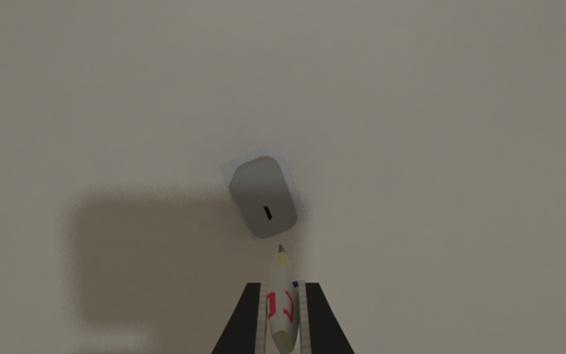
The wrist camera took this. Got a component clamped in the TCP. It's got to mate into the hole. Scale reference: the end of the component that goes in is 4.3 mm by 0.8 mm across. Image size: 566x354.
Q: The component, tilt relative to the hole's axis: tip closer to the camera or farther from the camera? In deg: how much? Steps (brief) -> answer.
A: If it were straight, the component would be seen about 20° from end-on
It's seen about 25° from end-on
Its tail end leans 25 - 20 = 5° farther from the camera, so its tip points closer to the camera
=> closer, 5°
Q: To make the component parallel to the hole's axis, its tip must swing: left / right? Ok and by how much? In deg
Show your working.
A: Tip at [283, 250]
30 mm back along its center line: [283, 306]
If it were straight, that would be at [286, 295]
The difference has a component of 4.1 px left
At about 4.37 px/mm, that's 4.1 / 4.37 = 0.9 mm
Its tail end leans asin(0.9 / 30) = 2° that way, so its tip points right
=> left, 2°
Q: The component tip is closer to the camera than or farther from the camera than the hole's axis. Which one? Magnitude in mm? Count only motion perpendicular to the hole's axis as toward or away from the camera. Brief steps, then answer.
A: Tip at [283, 250], hole at [268, 212]
Gap along the axis ≈ 5.6 mm
Pushed straight in, it lands at [282, 243]
Its miss has a component of 31.6 px farther from the camera
Scale that way ≈ 3.18 px/mm
Offset = 31.6 / 3.18 = 9.9 mm
=> farther, 9.9 mm
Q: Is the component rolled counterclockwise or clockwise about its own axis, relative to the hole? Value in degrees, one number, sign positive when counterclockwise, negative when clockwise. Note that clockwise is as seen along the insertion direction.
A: 2
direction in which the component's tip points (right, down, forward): [0.00, -0.28, 0.96]
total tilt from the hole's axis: 6°
